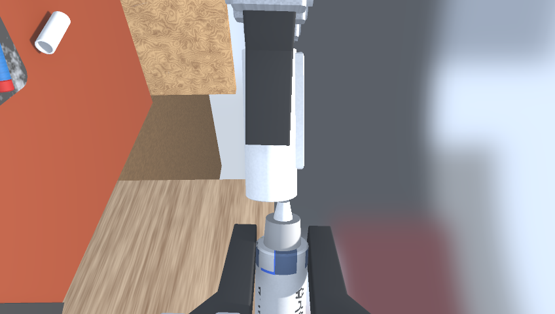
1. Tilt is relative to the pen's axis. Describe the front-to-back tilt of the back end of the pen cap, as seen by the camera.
Leaning away from the camera
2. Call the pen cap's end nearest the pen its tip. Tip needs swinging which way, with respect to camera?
Away from the camera.
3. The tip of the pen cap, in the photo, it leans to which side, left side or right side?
right
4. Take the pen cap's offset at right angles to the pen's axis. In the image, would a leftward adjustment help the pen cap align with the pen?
No
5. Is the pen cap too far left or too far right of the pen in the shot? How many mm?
Left, 4.1 mm
